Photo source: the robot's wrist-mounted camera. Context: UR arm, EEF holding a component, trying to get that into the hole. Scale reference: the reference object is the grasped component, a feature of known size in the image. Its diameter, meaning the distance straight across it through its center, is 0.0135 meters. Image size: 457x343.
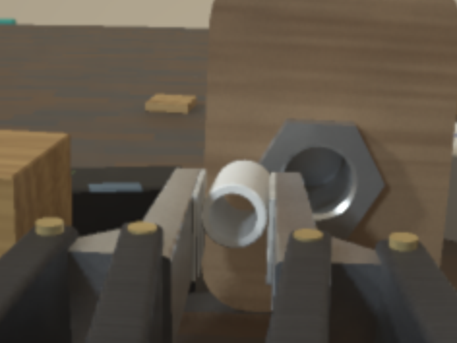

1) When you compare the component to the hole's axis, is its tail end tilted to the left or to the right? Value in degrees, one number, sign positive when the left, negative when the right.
5
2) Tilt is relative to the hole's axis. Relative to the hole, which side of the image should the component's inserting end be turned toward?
Left
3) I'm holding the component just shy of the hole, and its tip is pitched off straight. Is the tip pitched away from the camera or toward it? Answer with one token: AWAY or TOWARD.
AWAY
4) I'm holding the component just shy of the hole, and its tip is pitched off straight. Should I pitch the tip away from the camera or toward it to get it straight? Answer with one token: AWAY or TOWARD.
TOWARD
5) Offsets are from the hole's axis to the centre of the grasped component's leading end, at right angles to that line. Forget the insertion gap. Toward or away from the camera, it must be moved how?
Away from the camera
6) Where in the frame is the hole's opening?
[318, 182]
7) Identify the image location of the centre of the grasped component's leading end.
[244, 189]
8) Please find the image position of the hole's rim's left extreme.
[283, 185]
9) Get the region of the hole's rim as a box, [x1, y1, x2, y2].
[283, 147, 352, 215]
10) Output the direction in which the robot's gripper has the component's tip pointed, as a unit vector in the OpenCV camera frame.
[0.07, -0.22, 0.97]
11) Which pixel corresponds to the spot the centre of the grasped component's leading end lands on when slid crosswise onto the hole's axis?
[320, 192]
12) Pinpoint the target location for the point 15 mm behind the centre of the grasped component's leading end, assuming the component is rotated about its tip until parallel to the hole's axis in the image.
[243, 209]
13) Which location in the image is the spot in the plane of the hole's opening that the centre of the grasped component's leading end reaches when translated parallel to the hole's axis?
[245, 179]
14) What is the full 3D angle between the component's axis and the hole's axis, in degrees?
5°
